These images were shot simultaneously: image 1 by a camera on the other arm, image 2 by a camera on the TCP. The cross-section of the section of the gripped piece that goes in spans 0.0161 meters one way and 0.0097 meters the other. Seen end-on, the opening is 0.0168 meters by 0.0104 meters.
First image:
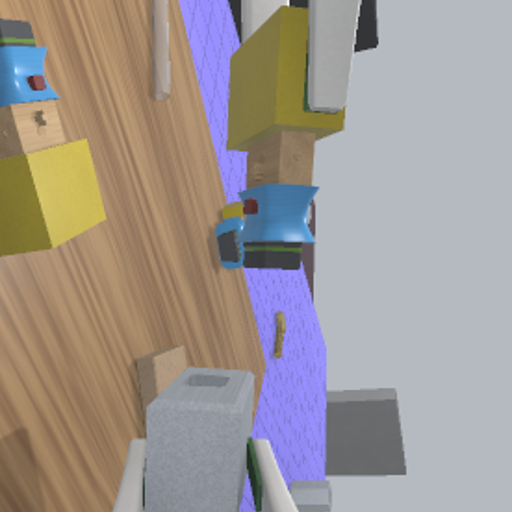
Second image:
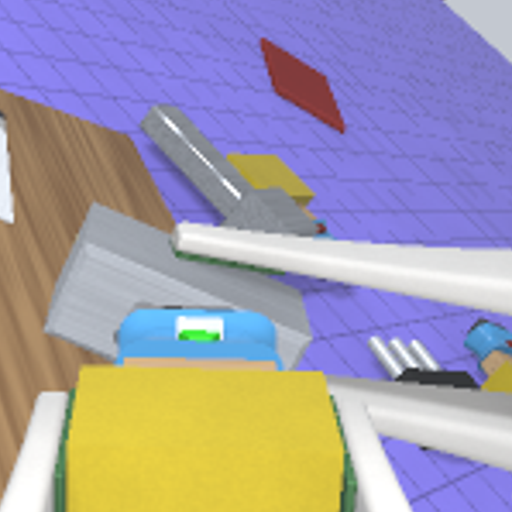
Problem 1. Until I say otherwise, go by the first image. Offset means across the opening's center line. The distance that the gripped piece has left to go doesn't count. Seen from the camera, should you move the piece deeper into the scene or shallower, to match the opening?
Deeper
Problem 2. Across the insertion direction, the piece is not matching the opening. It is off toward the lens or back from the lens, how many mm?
Toward the lens, 1.4 mm.
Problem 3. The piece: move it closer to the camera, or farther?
Farther
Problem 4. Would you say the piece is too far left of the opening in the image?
No
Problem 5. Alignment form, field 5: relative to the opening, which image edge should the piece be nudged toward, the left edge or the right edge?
Left edge
